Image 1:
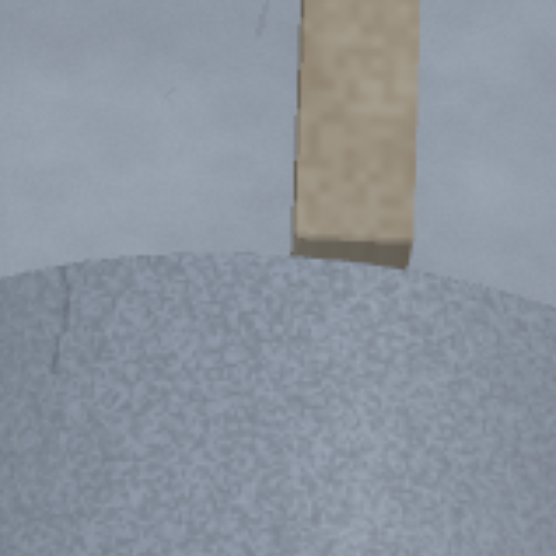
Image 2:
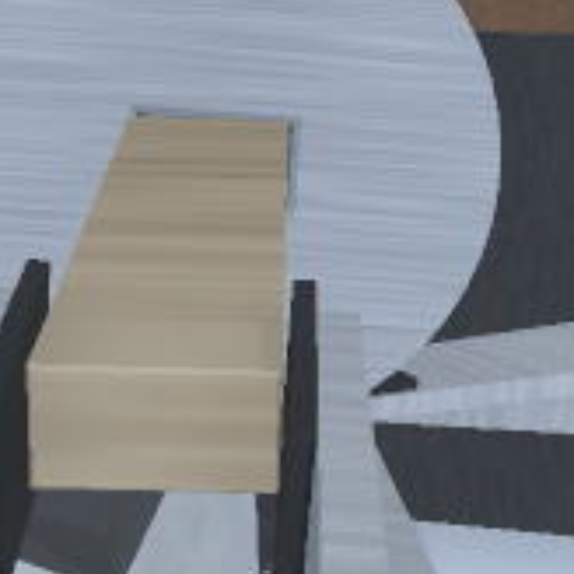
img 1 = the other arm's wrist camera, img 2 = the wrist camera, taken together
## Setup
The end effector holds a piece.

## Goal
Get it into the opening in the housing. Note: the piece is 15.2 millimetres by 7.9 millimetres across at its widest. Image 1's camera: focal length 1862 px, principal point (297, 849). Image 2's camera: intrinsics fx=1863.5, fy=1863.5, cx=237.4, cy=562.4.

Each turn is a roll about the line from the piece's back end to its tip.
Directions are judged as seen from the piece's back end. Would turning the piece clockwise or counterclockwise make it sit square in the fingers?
Clockwise
